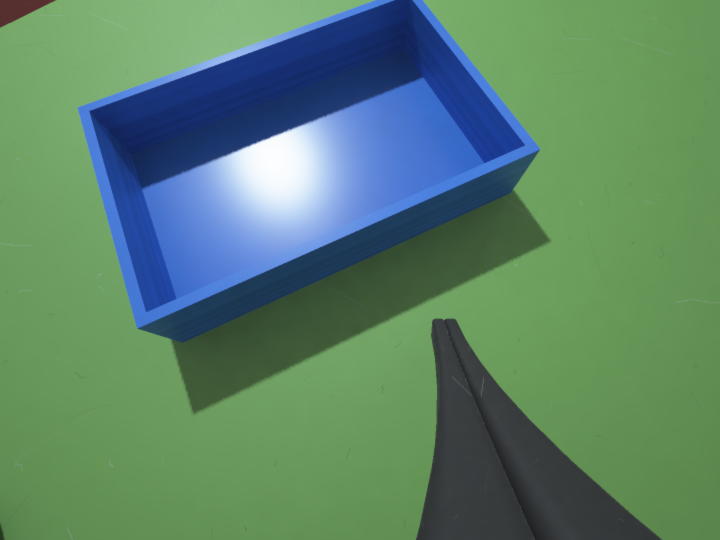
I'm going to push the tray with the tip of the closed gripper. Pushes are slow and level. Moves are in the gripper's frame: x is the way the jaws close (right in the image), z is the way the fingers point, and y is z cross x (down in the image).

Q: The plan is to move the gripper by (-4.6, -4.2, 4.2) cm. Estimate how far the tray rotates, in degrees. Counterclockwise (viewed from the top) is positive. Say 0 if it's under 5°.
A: 0

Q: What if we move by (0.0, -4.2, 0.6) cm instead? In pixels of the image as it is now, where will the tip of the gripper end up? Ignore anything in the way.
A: (450, 214)

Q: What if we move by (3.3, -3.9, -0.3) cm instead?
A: (559, 231)
